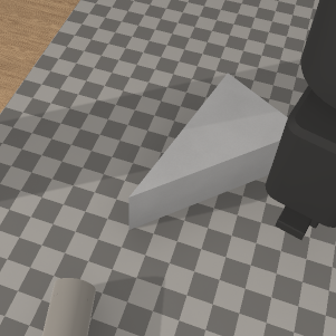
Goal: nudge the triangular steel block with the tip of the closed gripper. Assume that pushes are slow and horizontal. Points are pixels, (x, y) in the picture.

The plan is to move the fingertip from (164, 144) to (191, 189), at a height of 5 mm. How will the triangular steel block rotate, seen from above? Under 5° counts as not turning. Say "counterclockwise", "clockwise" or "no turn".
counterclockwise
